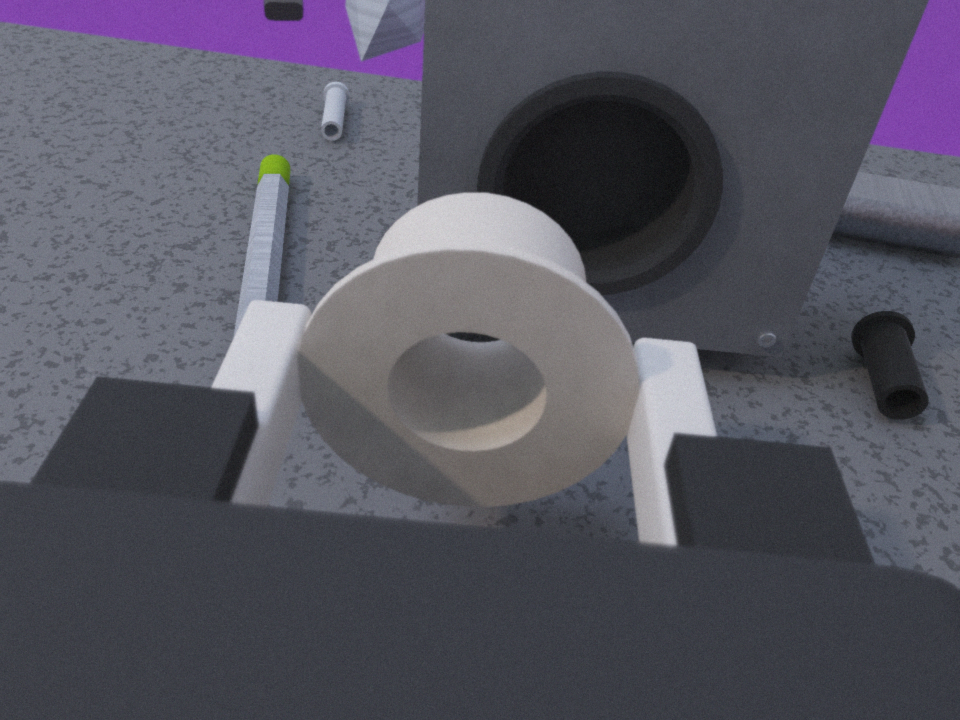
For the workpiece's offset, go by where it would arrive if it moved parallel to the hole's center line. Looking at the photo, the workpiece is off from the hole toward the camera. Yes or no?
Yes
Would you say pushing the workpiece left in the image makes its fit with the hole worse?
Yes
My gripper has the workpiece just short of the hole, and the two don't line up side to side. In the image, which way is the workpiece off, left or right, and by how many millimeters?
Left, 23.2 mm
